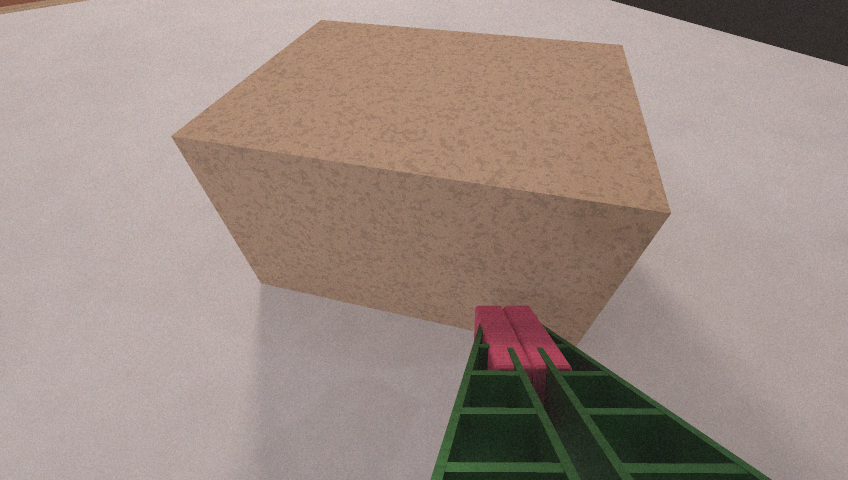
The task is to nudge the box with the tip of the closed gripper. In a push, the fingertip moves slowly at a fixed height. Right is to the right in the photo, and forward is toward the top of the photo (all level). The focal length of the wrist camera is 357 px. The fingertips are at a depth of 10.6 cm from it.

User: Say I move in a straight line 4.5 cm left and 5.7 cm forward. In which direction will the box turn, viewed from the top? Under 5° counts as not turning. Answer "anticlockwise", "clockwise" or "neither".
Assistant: clockwise

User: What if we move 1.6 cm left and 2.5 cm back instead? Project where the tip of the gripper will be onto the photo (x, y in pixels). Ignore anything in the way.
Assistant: (451, 427)

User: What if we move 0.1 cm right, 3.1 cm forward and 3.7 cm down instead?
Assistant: (480, 308)

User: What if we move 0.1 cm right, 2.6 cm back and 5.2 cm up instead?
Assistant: (590, 335)

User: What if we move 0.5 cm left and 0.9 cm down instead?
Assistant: (480, 349)

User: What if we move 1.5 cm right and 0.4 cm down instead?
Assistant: (549, 342)

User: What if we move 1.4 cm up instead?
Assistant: (509, 311)
